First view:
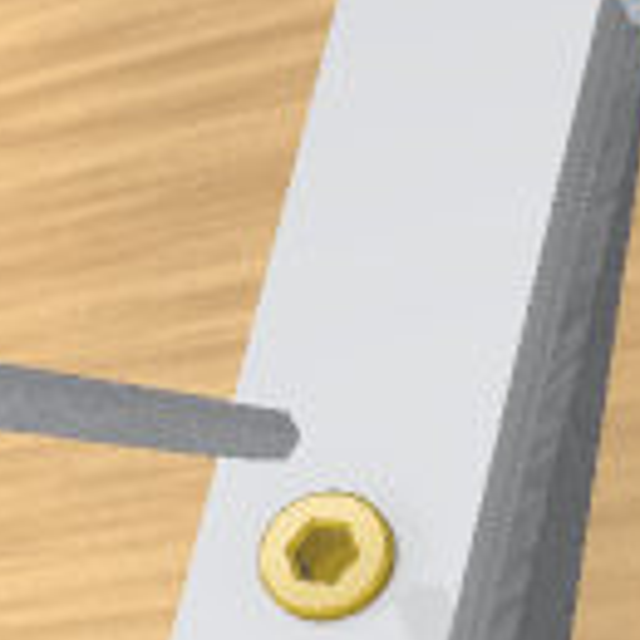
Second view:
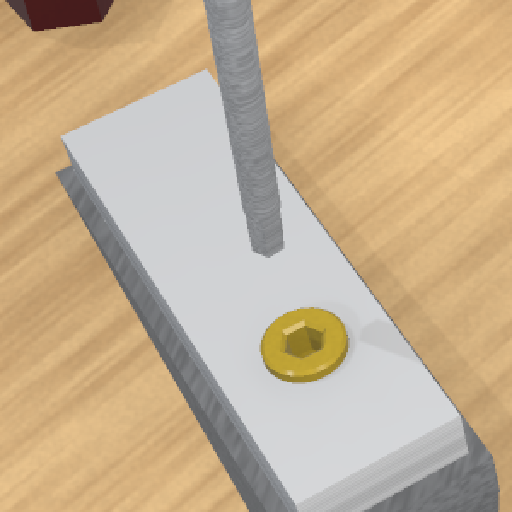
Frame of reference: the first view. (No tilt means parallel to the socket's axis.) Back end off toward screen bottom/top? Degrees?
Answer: Toward screen bottom, 17°
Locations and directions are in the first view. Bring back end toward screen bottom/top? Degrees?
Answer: Toward screen top, 17°
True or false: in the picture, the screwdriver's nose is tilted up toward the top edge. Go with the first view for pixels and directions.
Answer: True
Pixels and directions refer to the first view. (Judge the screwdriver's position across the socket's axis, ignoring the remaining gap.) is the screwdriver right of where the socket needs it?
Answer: yes
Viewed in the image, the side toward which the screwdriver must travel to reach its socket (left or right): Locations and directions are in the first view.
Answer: Left
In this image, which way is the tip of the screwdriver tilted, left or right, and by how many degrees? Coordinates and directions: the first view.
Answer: Right, 8 degrees
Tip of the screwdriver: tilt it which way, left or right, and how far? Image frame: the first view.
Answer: 8° to the left
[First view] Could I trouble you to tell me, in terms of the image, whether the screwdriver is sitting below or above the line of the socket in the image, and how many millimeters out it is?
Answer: Above, 3 mm
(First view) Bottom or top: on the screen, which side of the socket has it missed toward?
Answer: top
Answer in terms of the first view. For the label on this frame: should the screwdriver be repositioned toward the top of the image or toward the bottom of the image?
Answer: Bottom
